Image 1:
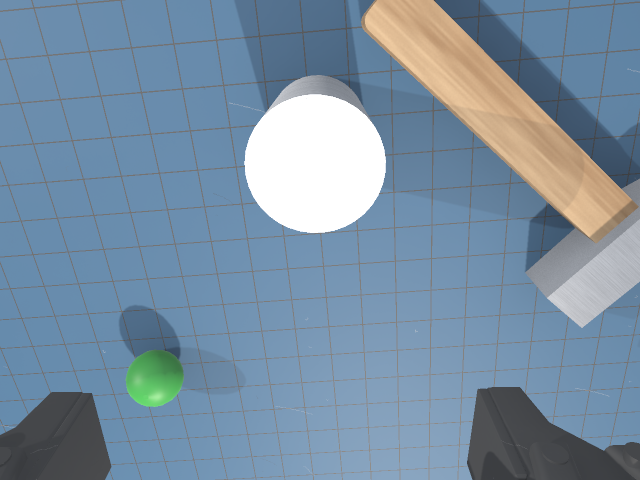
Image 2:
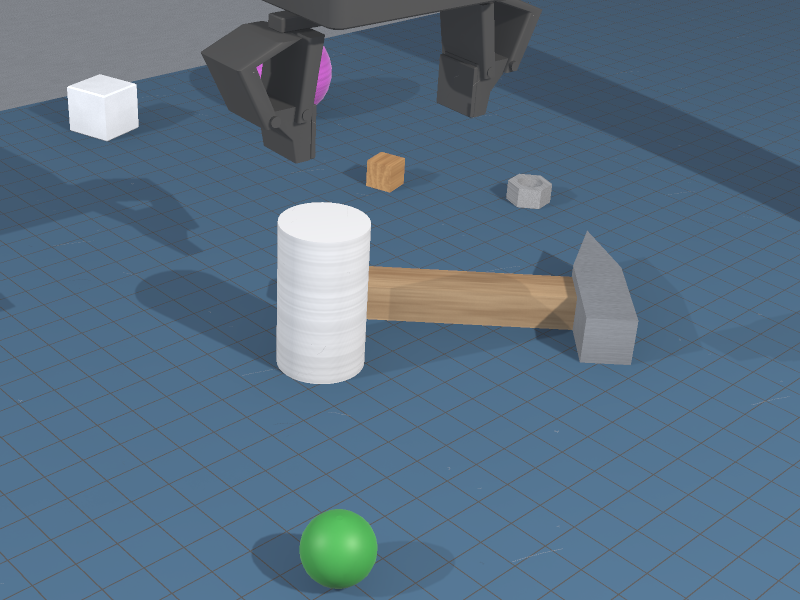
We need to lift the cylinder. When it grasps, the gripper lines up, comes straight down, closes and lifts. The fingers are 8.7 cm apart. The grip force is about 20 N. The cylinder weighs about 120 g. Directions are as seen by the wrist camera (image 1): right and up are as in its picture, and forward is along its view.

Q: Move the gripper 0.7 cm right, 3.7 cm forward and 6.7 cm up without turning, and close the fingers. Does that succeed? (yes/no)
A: no

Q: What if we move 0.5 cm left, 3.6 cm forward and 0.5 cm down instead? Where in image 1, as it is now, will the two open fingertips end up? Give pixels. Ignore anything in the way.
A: (140, 400) and (419, 397)

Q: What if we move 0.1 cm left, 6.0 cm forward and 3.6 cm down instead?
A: (176, 463) and (415, 460)
